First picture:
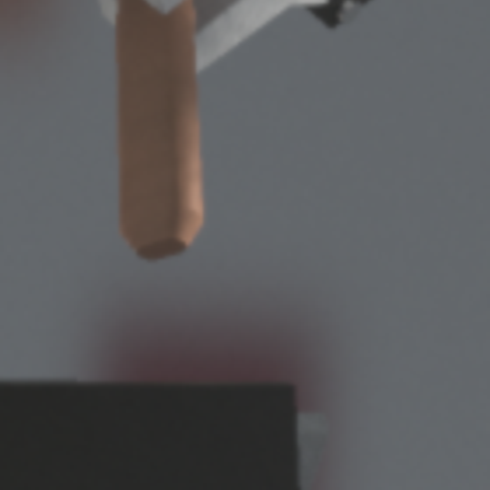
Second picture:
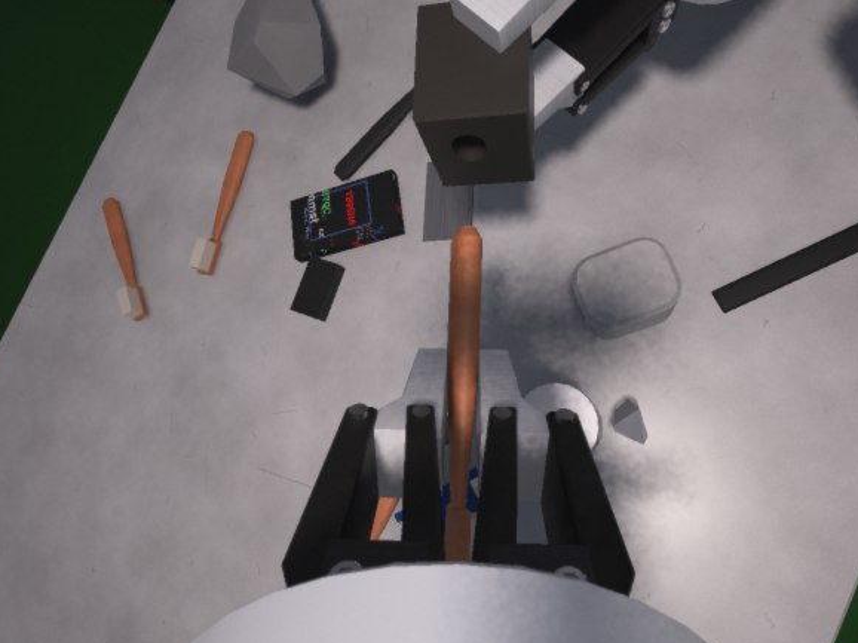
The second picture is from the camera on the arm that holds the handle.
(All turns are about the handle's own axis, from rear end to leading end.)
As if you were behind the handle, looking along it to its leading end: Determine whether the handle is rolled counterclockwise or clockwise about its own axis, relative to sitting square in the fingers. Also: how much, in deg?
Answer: 19 deg clockwise
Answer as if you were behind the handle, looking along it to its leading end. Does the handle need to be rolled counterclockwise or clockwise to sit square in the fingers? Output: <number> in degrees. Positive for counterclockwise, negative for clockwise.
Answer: 19
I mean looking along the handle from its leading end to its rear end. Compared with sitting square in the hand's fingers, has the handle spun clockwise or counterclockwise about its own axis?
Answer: Counterclockwise
